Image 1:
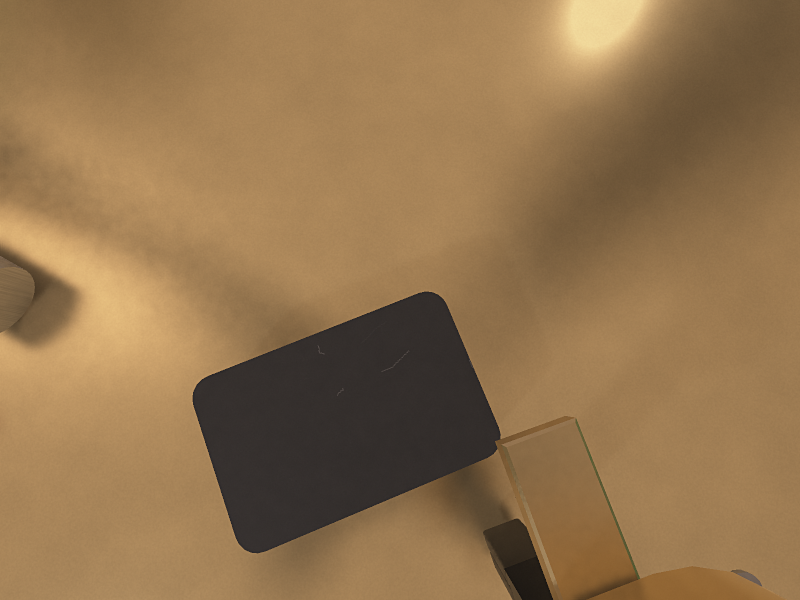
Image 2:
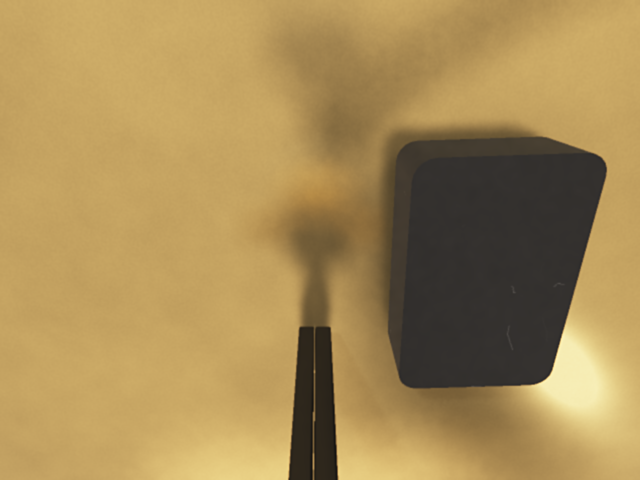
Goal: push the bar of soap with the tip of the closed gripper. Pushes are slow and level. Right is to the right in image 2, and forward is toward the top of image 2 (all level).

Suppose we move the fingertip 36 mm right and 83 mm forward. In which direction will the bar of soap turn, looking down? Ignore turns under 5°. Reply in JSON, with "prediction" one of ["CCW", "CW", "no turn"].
{"prediction": "CW"}

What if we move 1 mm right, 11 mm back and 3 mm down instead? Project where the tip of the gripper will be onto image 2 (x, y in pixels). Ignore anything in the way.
(318, 353)

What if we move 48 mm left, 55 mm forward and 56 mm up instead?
(87, 297)
